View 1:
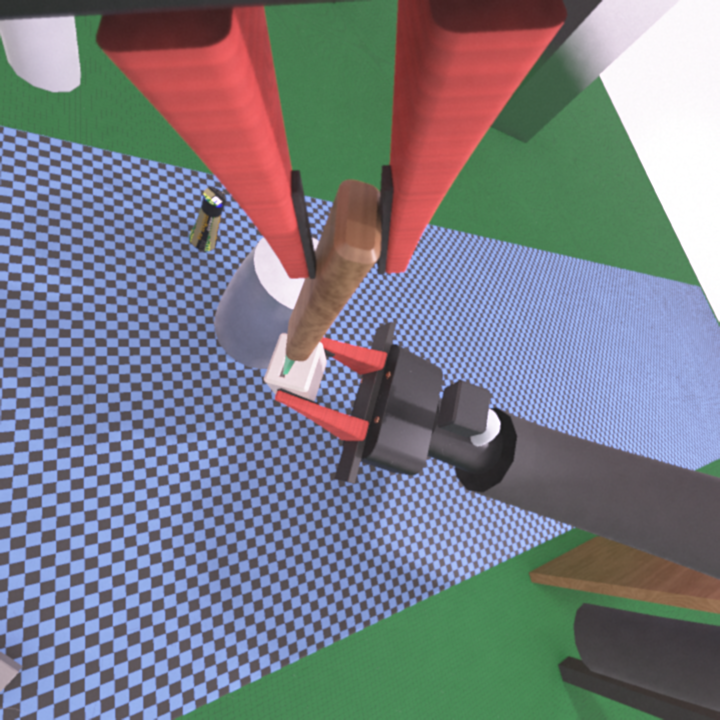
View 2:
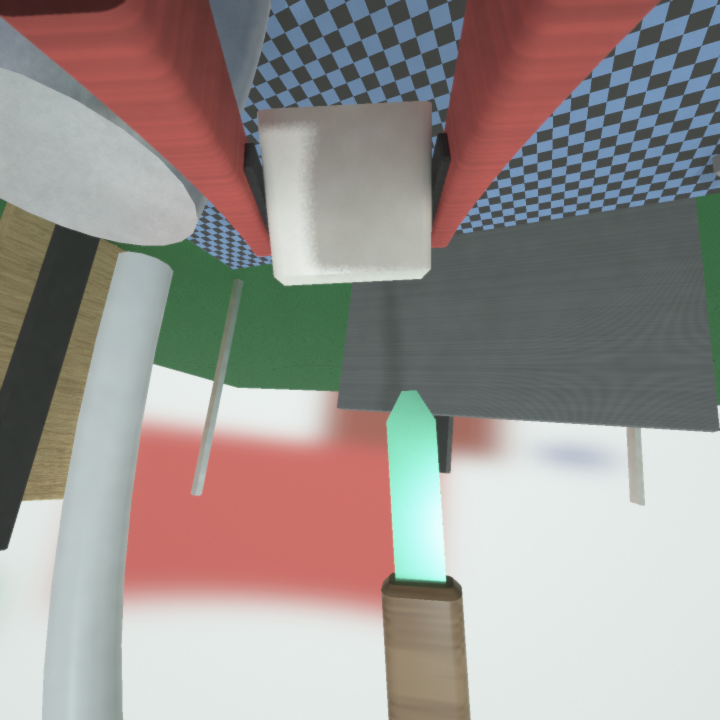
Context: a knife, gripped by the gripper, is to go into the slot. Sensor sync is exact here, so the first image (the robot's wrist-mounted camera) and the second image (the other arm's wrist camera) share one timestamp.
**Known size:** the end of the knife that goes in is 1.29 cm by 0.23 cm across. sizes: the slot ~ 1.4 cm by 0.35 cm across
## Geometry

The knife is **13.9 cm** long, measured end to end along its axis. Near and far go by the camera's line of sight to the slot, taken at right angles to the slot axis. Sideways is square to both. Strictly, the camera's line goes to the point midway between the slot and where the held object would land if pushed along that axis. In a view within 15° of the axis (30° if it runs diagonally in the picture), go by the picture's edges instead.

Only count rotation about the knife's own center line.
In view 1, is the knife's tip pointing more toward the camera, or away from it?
Away

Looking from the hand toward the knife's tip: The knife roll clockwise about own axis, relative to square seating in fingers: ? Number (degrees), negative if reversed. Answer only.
7.4
